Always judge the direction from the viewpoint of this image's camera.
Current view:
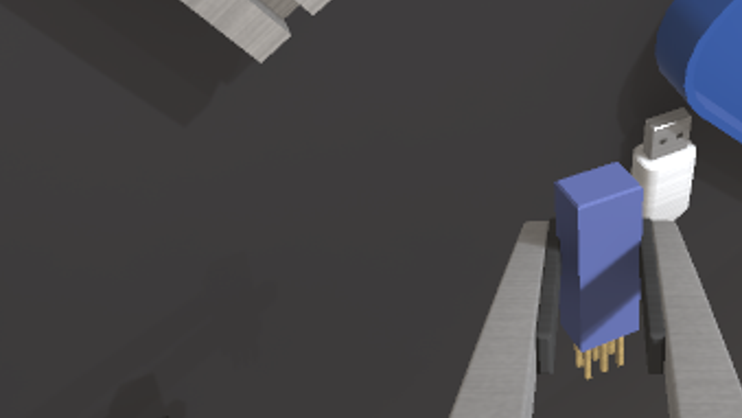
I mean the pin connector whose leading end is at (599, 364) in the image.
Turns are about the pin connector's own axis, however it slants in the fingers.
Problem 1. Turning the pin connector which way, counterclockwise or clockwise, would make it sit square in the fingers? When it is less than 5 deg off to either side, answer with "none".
clockwise
